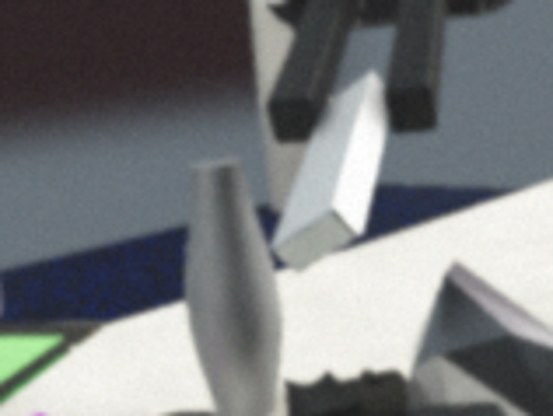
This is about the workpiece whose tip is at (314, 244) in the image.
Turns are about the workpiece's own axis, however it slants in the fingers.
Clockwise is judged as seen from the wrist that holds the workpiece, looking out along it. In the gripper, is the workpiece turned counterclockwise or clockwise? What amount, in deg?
32° clockwise
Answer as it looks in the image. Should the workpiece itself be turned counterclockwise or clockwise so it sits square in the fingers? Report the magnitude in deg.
32° clockwise
